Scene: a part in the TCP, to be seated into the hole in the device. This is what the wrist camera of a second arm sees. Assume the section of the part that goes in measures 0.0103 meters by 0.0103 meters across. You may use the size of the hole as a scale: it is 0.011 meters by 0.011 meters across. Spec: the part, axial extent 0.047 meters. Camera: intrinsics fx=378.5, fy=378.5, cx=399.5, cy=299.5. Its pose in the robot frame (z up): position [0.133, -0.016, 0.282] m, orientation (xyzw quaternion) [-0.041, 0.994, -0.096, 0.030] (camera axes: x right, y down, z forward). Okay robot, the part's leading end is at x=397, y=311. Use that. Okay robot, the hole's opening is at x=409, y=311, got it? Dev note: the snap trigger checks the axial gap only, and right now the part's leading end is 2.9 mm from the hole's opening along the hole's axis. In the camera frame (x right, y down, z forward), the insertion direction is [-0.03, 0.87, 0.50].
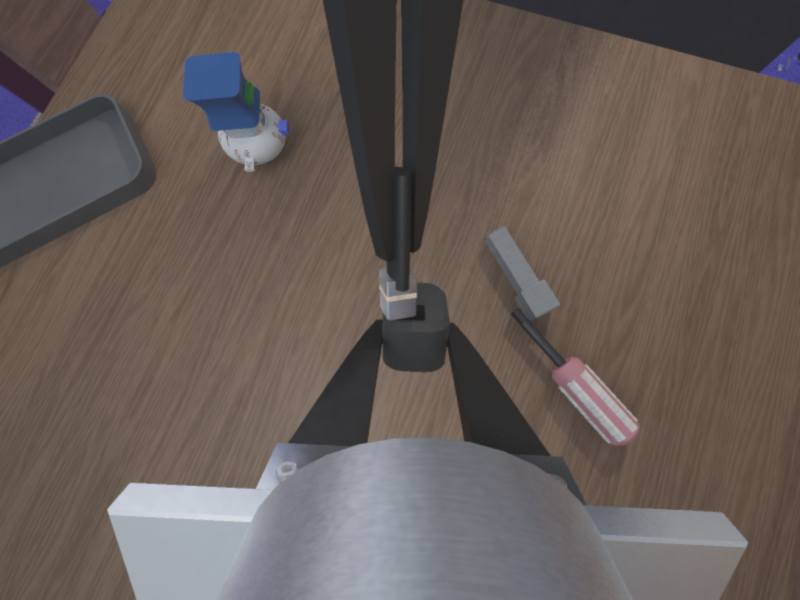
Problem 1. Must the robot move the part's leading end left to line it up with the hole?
No
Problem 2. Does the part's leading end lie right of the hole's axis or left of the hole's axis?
Left
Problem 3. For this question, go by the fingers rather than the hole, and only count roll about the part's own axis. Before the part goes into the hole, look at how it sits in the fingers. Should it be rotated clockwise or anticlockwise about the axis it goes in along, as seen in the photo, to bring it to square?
It should be rotated anticlockwise.
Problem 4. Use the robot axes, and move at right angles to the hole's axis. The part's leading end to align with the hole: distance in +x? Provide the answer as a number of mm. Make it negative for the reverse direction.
-3.8
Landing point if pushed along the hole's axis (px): x=397, y=318
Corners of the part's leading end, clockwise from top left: x=380, y=306, x=406, y=302, x=415, y=316, x=388, y=320
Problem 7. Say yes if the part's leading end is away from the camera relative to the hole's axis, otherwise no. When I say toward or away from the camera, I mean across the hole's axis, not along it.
No
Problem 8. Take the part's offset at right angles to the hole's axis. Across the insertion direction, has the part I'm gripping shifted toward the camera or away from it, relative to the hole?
It has shifted toward the camera.
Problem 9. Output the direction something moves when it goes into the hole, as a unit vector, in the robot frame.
[0.00, 0.76, -0.65]
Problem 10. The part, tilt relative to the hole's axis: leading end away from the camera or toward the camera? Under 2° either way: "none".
none
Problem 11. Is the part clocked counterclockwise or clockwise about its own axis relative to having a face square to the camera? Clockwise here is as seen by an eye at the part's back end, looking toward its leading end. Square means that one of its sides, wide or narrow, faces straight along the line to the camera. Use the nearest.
Counterclockwise
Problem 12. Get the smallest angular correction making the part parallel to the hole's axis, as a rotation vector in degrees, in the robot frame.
[0, -1, -1]
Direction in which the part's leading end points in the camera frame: [0.00, 0.87, 0.49]
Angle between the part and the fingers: 0°
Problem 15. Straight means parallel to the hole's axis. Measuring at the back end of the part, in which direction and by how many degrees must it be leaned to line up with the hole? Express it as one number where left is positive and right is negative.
-2°
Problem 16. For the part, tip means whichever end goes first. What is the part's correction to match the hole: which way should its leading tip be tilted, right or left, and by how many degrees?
Left, 2 degrees
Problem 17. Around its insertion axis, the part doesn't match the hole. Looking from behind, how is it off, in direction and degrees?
Counter-clockwise by 19°
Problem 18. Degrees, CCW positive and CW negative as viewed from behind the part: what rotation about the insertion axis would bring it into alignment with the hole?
-19°
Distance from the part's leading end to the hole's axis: 6.3 mm
